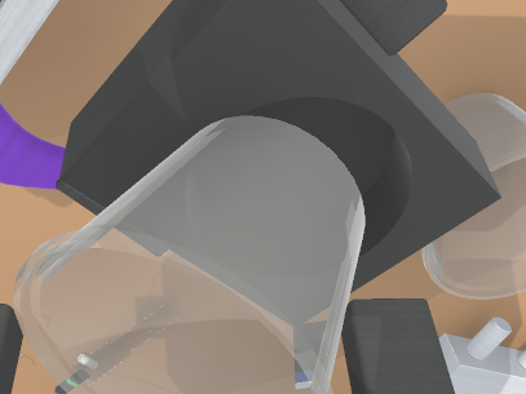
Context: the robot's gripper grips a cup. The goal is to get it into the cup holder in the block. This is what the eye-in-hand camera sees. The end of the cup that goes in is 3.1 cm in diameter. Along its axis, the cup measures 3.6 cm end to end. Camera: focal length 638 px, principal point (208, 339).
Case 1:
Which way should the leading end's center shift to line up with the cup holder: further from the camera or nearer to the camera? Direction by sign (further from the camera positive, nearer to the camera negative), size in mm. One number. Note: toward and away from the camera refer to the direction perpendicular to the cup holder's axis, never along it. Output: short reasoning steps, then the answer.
Leading end at (266, 207), cup holder at (297, 199)
Gap along the axis ≈ 6.7 mm
Pushed straight in, it lands at (263, 180)
Its miss has a component of 24.0 px nearer to the camera
Scale that way ≈ 4.81 px/mm
Offset = 24.0 / 4.81 = 5.0 mm
=> 5.0
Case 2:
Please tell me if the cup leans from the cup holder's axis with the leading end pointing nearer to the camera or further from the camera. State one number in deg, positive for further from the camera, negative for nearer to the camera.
6
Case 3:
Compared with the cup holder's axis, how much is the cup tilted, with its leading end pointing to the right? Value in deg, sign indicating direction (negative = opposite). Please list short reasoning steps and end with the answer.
Leading end at (266, 207)
30 mm back along its center line: (182, 345)
If it were straight, that would be at (282, 363)
The difference has a component of 97.1 px to the left
At about 7.78 px/mm, that's 97.1 / 7.78 = 12.5 mm
Its tail end leans asin(12.5 / 30) = 25° that way, so its leading end points to the right
=> 25
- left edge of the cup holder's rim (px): (188, 216)
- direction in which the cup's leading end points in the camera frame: [0.41, -0.71, 0.57]
